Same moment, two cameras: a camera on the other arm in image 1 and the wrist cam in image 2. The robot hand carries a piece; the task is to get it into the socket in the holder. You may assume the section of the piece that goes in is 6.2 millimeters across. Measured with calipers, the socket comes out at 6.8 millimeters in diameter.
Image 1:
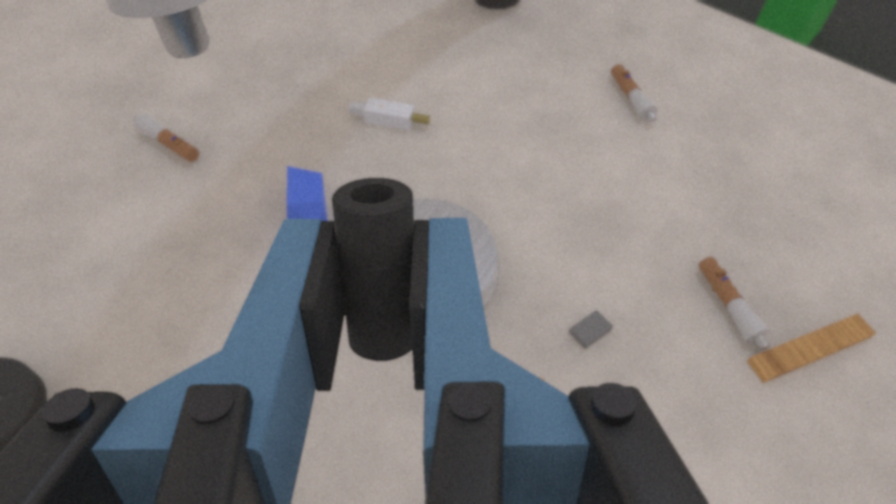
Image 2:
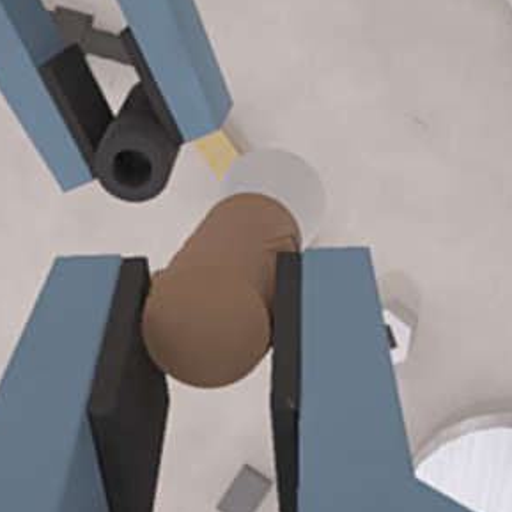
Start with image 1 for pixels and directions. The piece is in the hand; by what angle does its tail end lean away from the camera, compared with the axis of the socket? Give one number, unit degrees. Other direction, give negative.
-12

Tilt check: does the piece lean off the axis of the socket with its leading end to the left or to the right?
right

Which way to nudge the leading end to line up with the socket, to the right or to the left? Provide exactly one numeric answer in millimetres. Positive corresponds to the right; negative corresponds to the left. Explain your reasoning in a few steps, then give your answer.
Leading end at (190, 49), socket at (372, 193)
Gap along the axis ≈ 20.3 mm
Pushed straight in, it lands at (219, 180)
Its miss has a component of 149.5 px to the left
Scale that way ≈ 6.65 px/mm
Offset = 149.5 / 6.65 = 22.5 mm
So: 22.5

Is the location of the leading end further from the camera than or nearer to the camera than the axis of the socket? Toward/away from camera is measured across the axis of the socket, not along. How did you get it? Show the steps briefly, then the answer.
Image 1: leading end at (190, 49), socket at (372, 193)
Image 2: leading end at (276, 193), socket at (131, 168)
Let g be the gap along the axis, d the offset away from image 1's camera, and s the offset to the right in image 1
s ≈ -22.5 mm
In image 1 it looks 21.8 mm out along the axis: 0.9 g + 0.44 d + 0.06 s = 21.8
In image 2 it looks 19.6 mm across the axis (right is positive): 0.91 d - 0.42 s = 19.6
Solving: g = 20.3 mm, d = 11.2 mm
So: further
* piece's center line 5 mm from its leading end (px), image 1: (176, 14)
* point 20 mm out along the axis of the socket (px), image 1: (361, 59)
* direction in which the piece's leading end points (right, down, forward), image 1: [0.08, 0.70, 0.71]
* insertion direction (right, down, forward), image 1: [0.01, 0.85, 0.53]
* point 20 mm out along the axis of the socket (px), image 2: (106, 223)
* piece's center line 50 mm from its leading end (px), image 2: (229, 282)
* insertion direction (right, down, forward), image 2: [0.01, -0.49, 0.87]
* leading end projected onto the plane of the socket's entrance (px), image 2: (284, 140)

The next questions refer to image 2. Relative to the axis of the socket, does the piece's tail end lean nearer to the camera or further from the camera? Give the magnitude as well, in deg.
nearer, 13 deg

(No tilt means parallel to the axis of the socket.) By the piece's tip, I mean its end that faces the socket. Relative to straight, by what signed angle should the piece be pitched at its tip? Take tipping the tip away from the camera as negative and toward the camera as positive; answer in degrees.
+13°
